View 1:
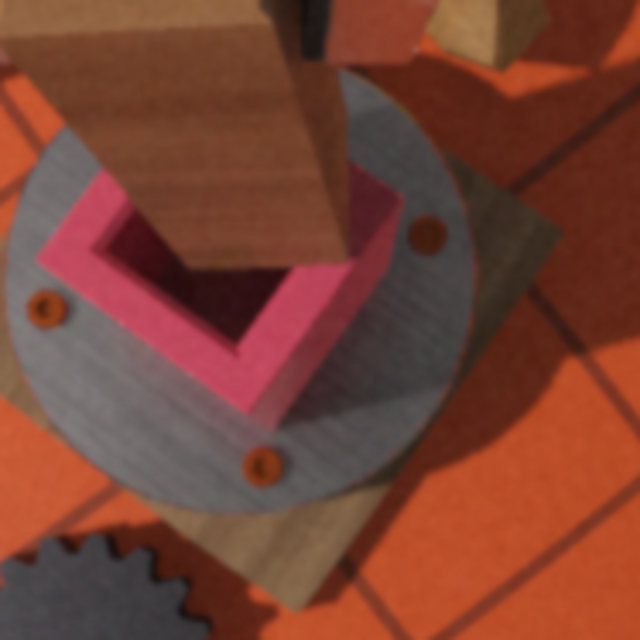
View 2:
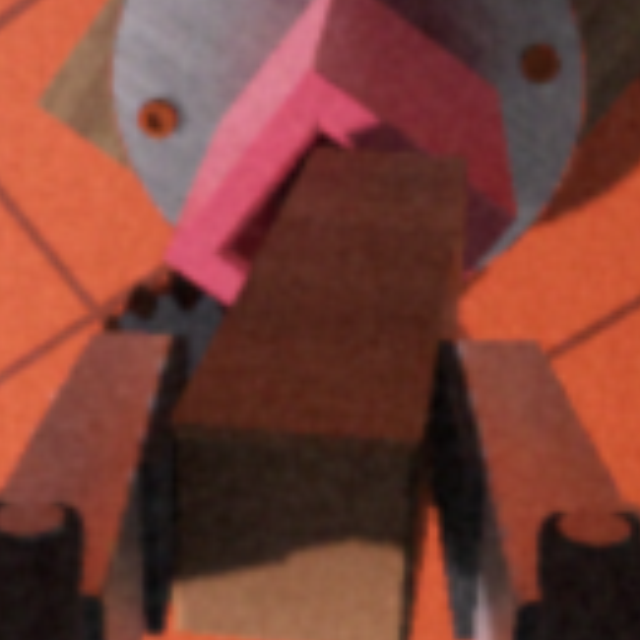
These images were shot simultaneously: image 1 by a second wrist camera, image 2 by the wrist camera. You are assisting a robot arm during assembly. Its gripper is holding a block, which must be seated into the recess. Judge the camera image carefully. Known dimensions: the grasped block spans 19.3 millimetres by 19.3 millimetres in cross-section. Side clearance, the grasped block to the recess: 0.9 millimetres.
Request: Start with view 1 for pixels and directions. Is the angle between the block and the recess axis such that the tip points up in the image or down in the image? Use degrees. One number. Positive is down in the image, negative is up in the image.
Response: 3.0

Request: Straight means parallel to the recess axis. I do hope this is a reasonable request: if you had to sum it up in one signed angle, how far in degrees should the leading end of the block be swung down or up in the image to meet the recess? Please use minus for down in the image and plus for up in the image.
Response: +3.0°

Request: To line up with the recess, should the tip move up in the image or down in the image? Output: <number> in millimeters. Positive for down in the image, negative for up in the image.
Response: 3.9

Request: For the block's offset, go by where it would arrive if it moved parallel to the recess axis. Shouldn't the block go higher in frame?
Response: No

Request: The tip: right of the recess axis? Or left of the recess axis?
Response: right

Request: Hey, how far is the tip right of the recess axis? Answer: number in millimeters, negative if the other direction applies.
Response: 6.7

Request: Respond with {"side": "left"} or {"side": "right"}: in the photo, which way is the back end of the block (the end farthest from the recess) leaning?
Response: {"side": "left"}

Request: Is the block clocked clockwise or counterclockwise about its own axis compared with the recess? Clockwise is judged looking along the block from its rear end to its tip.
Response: counterclockwise

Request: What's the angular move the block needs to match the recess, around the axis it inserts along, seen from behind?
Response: 35.9 degrees clockwise

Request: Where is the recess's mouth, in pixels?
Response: [218, 228]

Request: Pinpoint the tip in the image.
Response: [270, 191]

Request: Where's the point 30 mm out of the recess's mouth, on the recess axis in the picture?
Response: [194, 177]

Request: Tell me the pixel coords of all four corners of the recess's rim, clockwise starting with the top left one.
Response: [200, 115], [335, 208], [237, 345], [101, 248]

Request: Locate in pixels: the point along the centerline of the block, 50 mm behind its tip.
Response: [203, 50]

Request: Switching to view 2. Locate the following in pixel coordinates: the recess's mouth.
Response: [337, 239]

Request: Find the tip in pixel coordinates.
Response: [389, 223]

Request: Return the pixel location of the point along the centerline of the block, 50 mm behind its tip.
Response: [340, 384]

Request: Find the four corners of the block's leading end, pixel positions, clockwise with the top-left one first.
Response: [321, 152], [462, 160], [455, 293], [319, 284]

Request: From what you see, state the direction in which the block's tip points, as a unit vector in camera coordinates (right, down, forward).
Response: [0.15, -0.35, 0.93]

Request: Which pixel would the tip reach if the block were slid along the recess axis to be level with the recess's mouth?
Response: [390, 213]

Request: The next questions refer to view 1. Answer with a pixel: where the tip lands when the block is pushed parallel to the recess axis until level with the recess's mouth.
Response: [271, 197]
